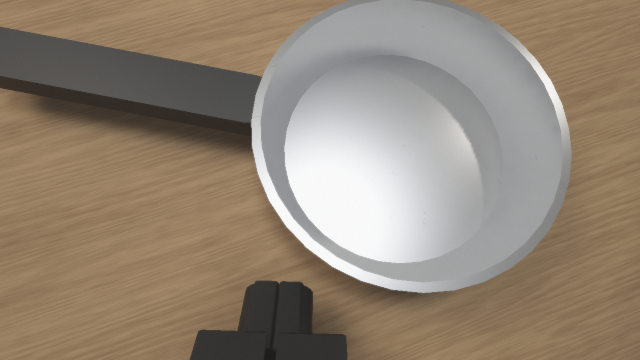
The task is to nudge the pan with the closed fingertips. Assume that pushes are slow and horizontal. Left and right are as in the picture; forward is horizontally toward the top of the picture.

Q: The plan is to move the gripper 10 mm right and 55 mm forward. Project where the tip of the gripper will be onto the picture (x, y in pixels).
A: [306, 167]

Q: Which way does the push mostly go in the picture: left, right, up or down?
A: up

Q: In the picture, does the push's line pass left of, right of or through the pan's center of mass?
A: Left of it

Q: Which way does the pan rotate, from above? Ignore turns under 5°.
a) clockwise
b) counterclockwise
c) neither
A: a

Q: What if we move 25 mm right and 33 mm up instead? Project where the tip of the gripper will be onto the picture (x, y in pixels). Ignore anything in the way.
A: [353, 306]
